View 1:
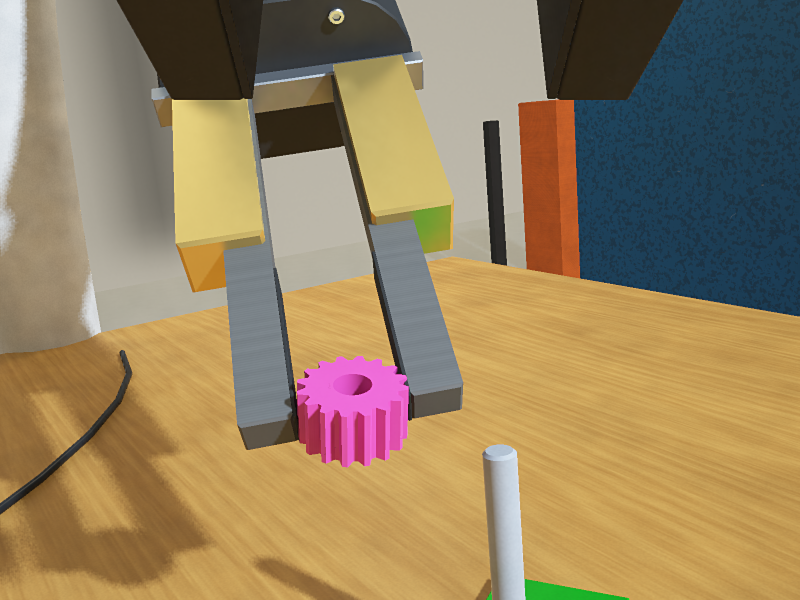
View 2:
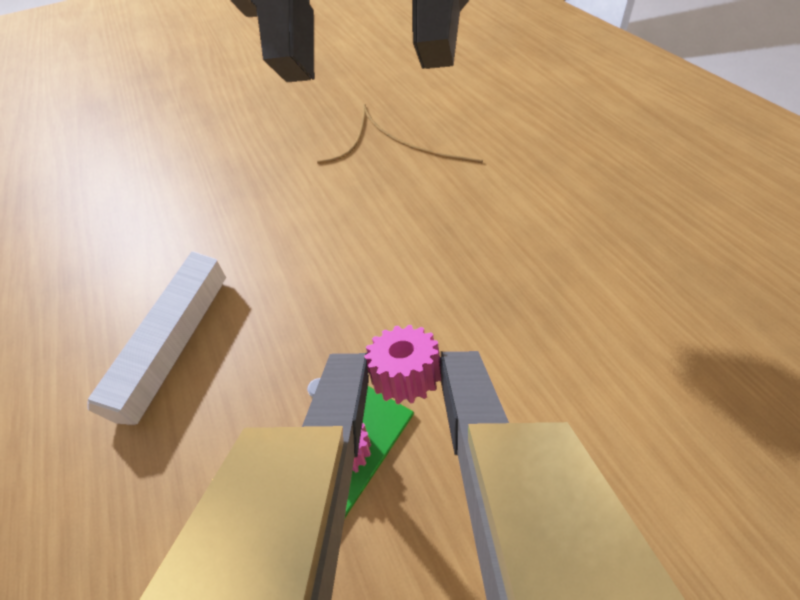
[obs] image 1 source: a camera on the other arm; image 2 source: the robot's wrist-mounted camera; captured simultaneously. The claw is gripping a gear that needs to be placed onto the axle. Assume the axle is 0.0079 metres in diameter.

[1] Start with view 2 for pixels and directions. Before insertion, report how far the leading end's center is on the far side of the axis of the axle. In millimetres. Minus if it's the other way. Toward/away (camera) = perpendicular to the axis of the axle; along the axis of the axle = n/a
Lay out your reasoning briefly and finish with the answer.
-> View 2: leading end at [406, 376], axle at [317, 386]
View 1: leading end at [353, 432], axle at [499, 450]
Let g be the gap along the axis, d the offset away from view 2's camera, and s the offset to the right in view 2
s ≈ 30.5 mm
In view 2 it looks -9.3 mm out along the axis: 0.52 g + 0.84 d - 0.14 s = -9.3
In view 1 it looks 5.1 mm out along the axis: 0.91 g - 0.36 d - 0.2 s = 5.1
Solving: g = 8.0 mm, d = -10.9 mm
So: -10.9
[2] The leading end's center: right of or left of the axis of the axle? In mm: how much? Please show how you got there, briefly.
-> Leading end at [406, 376], axle at [317, 386]
Gap along the axis ≈ 8.2 mm
Pushed straight on, it lands at [408, 388]
Its miss has a component of 86.5 px right
Scale that way ≈ 2.83 px/mm
Offset = 86.5 / 2.83 = 30.6 mm
So: 30.6 mm right
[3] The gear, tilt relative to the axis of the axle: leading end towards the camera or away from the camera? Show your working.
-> If it were straight, the gear would be seen about 30° from end-on
It's seen about 44° from end-on
Its top leans 44 - 30 = 14° away from the camera, so its leading end points towards the camera
So: towards
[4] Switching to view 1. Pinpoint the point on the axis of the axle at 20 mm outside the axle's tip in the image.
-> [493, 366]
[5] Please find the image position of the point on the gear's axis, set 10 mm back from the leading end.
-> [352, 395]
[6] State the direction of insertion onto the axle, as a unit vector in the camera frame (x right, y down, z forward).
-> [0.09, 0.97, 0.23]
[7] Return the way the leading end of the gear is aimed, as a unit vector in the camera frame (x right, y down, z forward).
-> [-0.02, 0.89, 0.45]
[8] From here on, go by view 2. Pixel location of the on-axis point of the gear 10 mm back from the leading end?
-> [402, 355]
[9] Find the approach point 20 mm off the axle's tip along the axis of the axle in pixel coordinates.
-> [305, 357]
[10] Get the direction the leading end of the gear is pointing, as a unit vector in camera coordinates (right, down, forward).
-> [0.14, 0.79, 0.60]
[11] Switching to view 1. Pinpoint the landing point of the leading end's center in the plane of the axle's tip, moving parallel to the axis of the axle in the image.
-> [356, 466]
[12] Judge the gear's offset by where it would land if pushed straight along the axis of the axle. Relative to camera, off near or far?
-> Near
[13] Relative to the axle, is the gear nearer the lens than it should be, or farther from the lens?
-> Nearer
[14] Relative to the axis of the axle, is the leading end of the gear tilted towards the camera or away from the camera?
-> away
